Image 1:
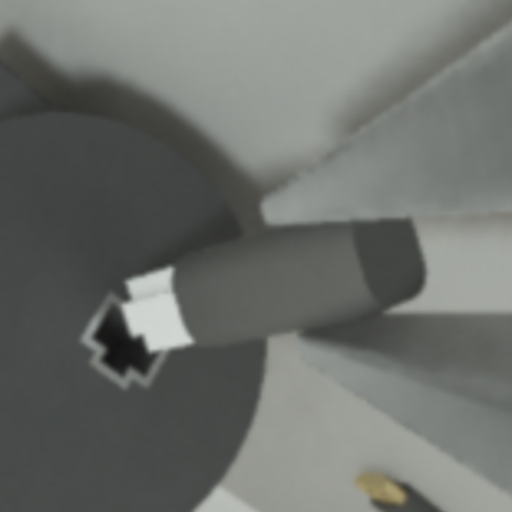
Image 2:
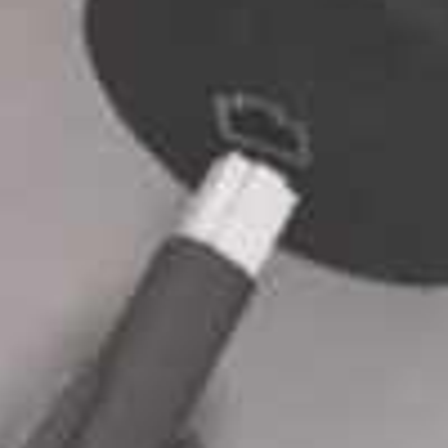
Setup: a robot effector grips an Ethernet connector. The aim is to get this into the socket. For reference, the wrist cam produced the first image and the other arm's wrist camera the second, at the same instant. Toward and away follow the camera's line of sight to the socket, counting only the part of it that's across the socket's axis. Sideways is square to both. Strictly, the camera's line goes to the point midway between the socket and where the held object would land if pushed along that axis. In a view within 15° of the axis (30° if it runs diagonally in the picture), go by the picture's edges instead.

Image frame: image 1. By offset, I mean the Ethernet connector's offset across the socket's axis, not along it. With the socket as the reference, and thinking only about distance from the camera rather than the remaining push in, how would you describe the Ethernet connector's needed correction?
Closer to the camera
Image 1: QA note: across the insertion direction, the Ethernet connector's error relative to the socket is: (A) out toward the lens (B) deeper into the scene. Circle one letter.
B
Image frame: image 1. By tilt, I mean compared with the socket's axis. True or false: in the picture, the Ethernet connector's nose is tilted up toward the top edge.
False
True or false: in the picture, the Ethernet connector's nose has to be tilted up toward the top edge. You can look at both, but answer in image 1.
True
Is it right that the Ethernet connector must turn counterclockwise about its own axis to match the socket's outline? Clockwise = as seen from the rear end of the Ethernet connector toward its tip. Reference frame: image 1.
yes
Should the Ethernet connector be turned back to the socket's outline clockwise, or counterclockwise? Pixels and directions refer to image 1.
counterclockwise
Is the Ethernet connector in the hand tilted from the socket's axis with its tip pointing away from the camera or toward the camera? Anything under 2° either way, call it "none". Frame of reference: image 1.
toward
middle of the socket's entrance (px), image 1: x=128, y=340
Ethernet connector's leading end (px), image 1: x=154, y=310
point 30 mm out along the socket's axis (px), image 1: x=227, y=340
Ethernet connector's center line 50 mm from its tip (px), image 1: x=369, y=258
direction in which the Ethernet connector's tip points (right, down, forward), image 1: [-0.61, 0.16, 0.78]
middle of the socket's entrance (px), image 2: x=263, y=130
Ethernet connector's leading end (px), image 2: x=257, y=177
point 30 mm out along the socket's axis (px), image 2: x=160, y=289
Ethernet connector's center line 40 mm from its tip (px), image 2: x=126, y=414
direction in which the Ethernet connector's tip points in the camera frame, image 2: [0.39, -0.80, 0.45]
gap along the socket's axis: 5 mm
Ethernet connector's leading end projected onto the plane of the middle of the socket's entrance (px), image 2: x=272, y=154
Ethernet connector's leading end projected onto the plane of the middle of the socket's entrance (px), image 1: x=139, y=311
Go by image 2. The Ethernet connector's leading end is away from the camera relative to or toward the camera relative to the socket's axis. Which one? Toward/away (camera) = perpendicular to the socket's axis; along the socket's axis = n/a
away
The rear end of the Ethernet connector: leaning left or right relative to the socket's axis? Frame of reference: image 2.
right
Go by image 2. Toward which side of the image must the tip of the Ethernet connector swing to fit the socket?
Right
